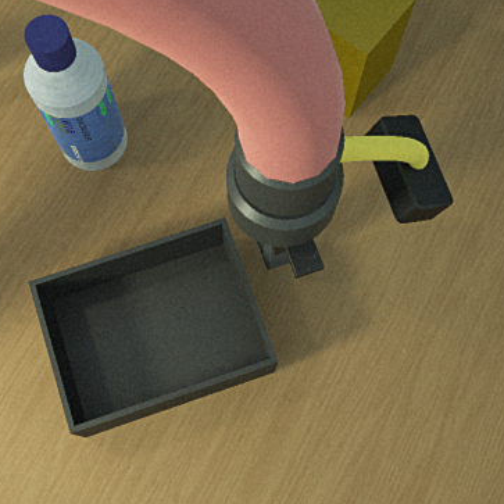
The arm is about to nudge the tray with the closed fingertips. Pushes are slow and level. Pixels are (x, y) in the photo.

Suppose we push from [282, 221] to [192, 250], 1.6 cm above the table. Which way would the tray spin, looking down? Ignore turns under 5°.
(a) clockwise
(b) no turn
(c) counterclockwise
c

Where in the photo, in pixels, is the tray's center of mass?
[156, 330]

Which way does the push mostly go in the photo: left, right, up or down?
left
